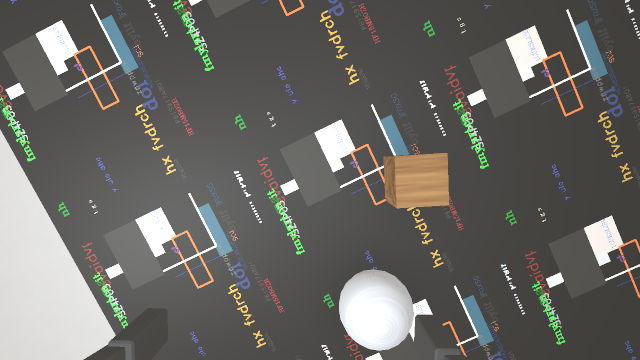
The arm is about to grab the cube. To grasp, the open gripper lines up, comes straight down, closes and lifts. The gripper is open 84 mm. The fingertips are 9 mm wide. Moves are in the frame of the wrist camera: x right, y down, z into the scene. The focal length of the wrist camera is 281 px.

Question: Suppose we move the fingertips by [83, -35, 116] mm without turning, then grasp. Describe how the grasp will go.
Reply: It's held firmly, and lifts cleanly.

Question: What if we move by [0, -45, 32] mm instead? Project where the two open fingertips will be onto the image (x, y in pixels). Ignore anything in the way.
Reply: [206, 189] and [390, 192]

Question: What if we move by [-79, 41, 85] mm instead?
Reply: [116, 321] and [246, 324]
